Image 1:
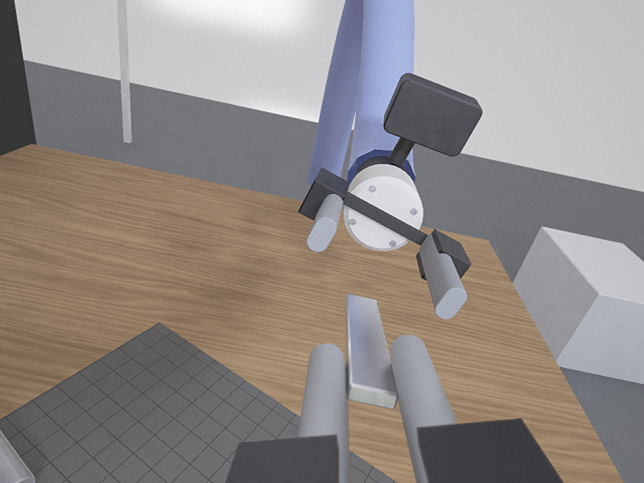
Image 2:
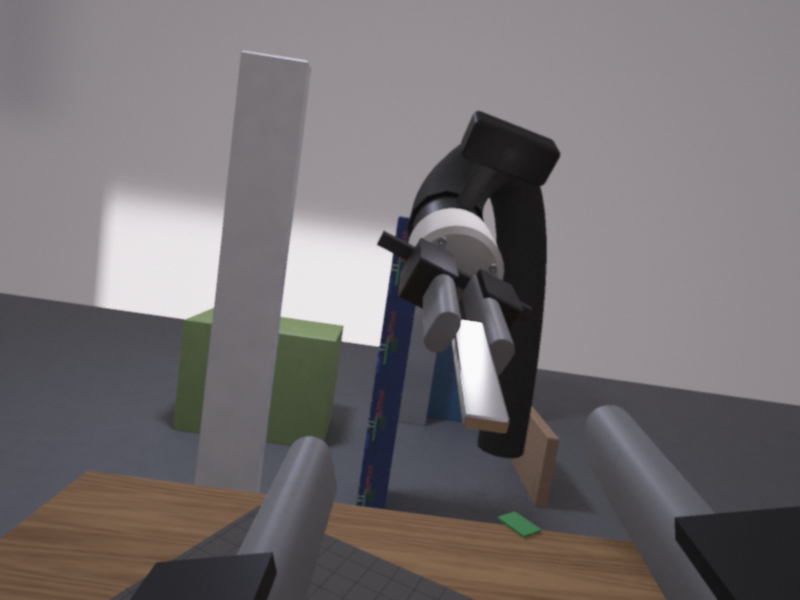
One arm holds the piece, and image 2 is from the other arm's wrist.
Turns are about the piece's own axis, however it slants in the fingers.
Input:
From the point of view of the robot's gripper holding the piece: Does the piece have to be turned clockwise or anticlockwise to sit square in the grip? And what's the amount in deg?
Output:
Anticlockwise, 19.7°
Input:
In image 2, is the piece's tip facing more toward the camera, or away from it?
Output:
Toward
